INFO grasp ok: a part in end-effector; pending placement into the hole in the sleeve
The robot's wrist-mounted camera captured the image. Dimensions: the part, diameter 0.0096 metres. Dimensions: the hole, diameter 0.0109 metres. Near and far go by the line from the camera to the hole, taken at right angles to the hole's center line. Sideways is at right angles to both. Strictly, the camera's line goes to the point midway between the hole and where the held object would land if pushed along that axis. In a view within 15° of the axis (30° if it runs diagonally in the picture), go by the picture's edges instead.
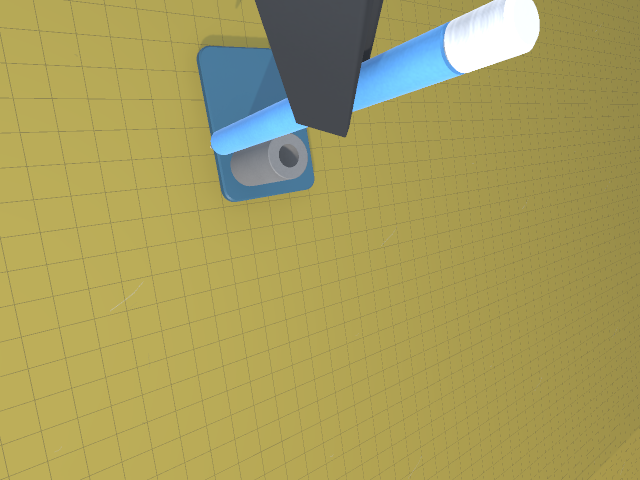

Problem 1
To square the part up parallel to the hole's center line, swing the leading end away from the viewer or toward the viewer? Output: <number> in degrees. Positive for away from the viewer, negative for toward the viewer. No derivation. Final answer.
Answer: 0
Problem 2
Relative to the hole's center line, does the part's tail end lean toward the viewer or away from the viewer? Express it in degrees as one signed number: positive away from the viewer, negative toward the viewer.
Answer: 0
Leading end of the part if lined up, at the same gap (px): (292, 154)
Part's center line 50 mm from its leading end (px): (270, 123)
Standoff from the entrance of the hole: 3 mm
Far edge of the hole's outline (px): (298, 152)
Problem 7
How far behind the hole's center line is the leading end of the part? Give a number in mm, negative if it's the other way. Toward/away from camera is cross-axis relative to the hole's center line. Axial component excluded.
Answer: -36
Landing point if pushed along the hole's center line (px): (208, 148)
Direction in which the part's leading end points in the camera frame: [-0.57, -0.02, 0.82]
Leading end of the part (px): (211, 147)
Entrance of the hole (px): (288, 155)
